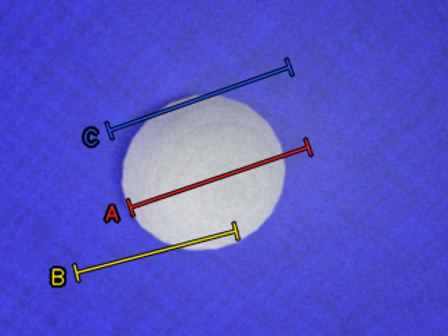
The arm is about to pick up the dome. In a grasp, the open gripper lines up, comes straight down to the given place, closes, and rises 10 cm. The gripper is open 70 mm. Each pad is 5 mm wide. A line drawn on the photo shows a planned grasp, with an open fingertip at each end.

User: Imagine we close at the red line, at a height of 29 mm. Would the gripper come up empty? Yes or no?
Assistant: Yes
